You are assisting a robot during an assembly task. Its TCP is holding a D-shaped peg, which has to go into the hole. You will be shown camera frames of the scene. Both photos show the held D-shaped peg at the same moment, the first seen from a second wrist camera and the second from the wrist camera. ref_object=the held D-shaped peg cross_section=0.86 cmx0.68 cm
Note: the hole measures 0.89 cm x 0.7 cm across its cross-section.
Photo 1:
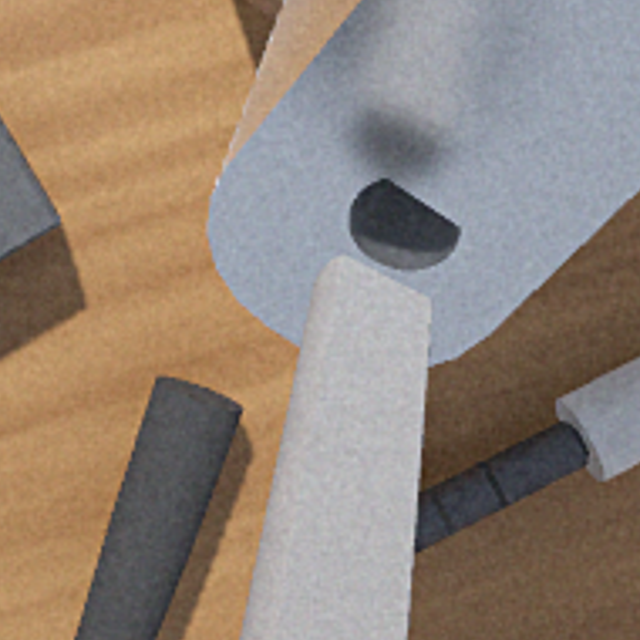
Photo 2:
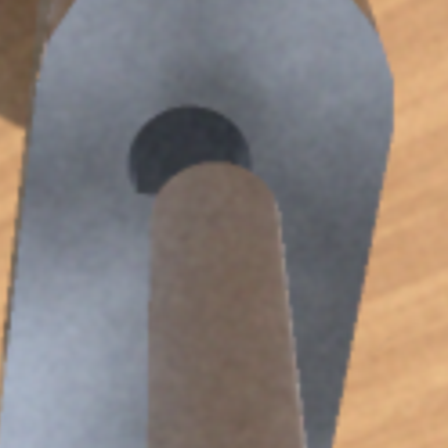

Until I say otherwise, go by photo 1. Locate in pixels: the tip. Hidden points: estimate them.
[371, 301]

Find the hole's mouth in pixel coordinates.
[404, 224]

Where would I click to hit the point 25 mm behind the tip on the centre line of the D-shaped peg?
[336, 552]

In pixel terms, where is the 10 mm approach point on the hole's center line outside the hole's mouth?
[392, 301]

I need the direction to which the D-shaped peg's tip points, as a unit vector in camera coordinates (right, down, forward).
[0.20, -0.42, 0.89]

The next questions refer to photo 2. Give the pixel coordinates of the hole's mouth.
[189, 165]

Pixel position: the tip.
[215, 222]

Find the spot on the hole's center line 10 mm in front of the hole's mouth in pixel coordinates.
[190, 214]

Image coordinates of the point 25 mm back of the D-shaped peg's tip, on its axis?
[223, 401]

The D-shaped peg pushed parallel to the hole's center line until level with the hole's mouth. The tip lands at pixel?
[211, 166]

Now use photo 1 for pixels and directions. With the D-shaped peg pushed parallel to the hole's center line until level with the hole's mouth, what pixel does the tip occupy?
[386, 214]

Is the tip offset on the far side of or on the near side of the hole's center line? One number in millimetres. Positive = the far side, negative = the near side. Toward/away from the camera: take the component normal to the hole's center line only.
-0.6

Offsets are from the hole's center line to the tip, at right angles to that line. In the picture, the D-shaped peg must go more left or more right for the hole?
More right

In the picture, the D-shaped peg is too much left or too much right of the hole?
Too much left

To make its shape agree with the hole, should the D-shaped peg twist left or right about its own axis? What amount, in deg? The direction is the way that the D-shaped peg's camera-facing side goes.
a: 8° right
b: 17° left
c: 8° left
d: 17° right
a

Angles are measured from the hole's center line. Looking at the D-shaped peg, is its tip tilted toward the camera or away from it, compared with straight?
away

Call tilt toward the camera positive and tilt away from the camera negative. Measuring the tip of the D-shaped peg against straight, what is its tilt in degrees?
-3°

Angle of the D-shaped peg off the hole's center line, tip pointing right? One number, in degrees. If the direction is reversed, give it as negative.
-1
